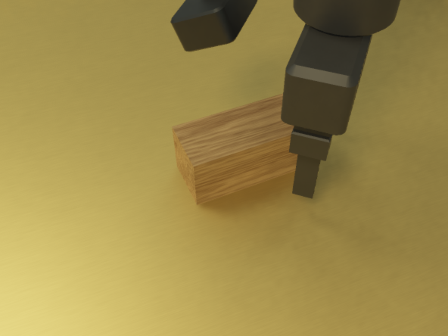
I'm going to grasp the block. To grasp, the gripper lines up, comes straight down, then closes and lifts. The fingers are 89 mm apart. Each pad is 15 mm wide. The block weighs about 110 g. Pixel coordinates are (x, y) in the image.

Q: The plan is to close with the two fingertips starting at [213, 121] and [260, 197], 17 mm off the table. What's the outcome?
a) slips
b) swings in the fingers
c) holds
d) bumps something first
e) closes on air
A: c
